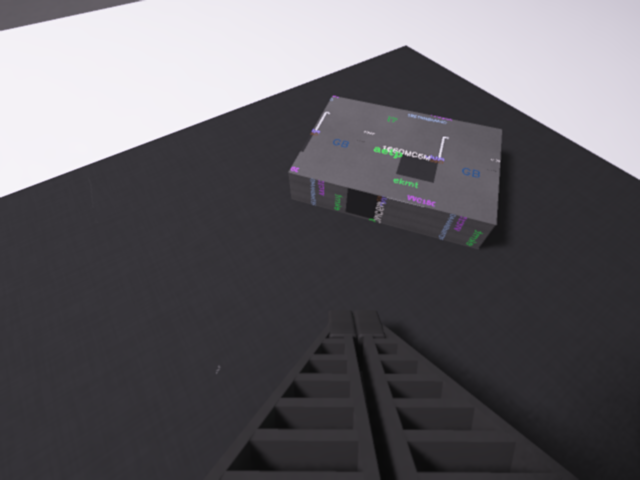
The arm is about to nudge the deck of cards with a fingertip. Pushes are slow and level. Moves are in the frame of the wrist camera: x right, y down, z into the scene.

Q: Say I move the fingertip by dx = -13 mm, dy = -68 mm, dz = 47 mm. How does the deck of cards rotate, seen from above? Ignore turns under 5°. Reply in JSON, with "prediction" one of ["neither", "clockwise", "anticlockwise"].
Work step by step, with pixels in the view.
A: The push goes from (352, 326) to (315, 154).
In the view, it goes mostly up.
The center of mass is at (397, 164). Projected to the push's height, it's at (398, 159).
The push's line passes left of the center of mass.
Pushing up, left of the center of mass, turns it clockwise.
Answer: {"prediction": "clockwise"}

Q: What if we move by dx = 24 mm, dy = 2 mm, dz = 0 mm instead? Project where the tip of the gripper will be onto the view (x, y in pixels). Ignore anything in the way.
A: (426, 332)

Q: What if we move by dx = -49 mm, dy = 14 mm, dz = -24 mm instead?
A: (167, 404)

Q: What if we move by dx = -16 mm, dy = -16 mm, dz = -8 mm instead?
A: (301, 280)

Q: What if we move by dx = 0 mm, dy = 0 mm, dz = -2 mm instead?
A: (353, 327)
